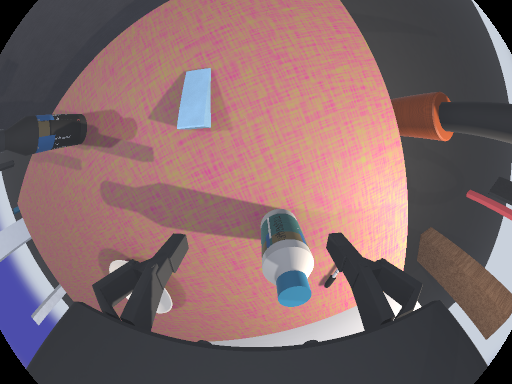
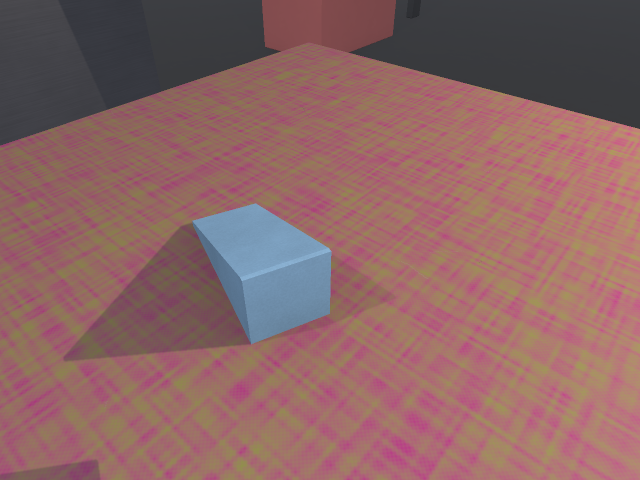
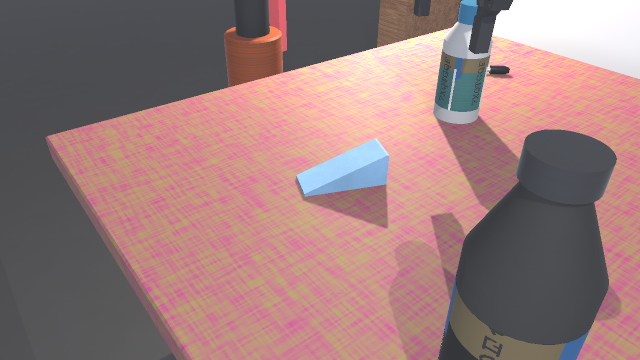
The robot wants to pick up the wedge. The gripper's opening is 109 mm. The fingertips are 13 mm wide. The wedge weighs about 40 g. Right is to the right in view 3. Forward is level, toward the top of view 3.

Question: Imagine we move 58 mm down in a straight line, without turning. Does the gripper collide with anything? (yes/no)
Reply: no
